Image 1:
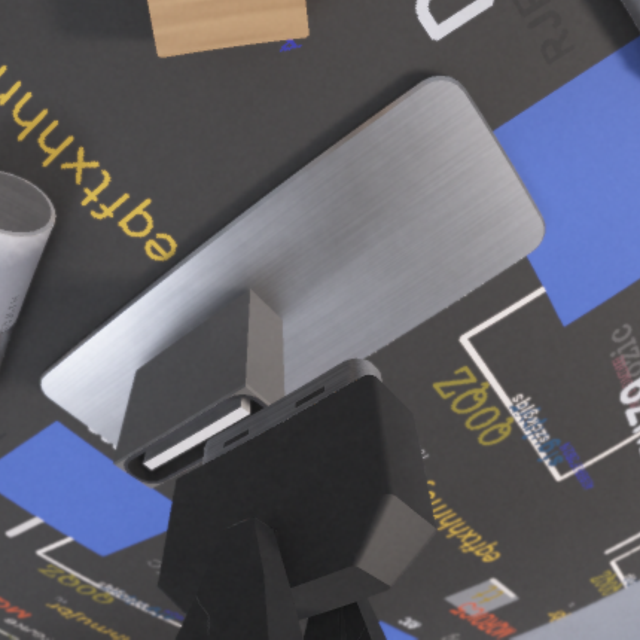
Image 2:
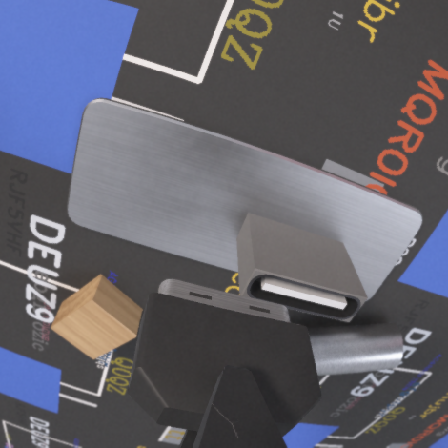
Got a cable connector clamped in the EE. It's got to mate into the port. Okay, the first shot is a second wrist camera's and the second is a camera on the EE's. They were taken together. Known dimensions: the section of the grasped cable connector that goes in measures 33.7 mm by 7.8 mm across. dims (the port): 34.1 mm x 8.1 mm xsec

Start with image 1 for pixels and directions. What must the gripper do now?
Shift the cable connector 16.3 mm to the left and 18.0 mm further from the camera. Then slide it straight in.
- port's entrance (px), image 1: (192, 443)
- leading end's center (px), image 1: (288, 415)
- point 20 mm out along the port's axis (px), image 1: (182, 531)
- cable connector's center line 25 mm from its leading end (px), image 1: (286, 550)
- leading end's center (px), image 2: (225, 302)
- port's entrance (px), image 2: (307, 299)
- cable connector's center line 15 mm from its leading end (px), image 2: (225, 350)
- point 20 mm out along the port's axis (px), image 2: (320, 354)
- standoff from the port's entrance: 8.0 mm
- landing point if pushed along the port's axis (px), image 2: (224, 281)
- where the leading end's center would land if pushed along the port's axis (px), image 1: (286, 381)
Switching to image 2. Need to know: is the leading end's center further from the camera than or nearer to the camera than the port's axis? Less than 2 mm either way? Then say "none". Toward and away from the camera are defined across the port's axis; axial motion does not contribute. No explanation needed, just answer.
nearer
